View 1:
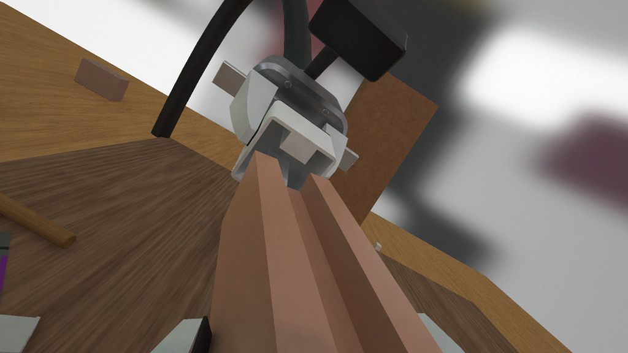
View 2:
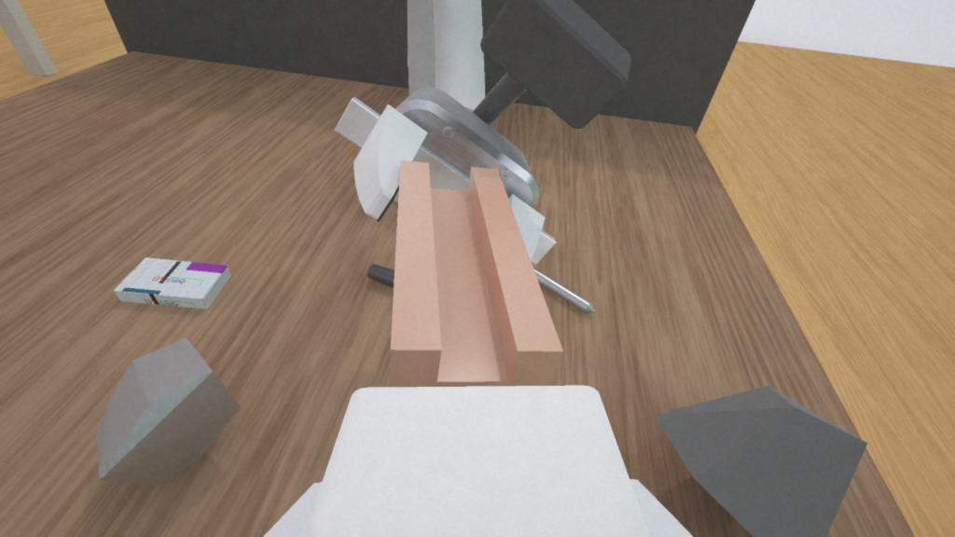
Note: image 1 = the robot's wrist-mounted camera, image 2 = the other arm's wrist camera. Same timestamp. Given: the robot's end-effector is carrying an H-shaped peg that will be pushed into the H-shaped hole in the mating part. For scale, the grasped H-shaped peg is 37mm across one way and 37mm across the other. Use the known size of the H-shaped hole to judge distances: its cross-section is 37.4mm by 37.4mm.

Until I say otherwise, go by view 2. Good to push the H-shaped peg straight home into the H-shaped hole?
No. Tilt the H-shaped peg's back end 6.4° right and 9.9° to the far side, pivoting on its tip. Turn it 8.2° clockwise, as seen from its back end. Move the H-shaped peg 1.7 mm right and 5.8 mm to the near side. Then guide it straight in.

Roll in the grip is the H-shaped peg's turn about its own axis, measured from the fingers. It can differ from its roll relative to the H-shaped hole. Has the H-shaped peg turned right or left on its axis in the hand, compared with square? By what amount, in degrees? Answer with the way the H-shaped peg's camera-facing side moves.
27.7° left
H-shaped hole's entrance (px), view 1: [283, 168]
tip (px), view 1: [276, 200]
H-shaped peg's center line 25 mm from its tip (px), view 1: [283, 231]
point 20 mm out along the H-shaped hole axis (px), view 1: [280, 187]
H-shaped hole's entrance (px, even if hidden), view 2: [476, 469]
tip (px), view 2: [468, 403]
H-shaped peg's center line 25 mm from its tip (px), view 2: [459, 326]
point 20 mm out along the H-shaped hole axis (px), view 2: [475, 390]
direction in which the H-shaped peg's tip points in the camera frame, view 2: [0.12, 0.62, -0.78]
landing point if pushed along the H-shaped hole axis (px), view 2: [467, 489]
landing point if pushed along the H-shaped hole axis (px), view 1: [280, 177]
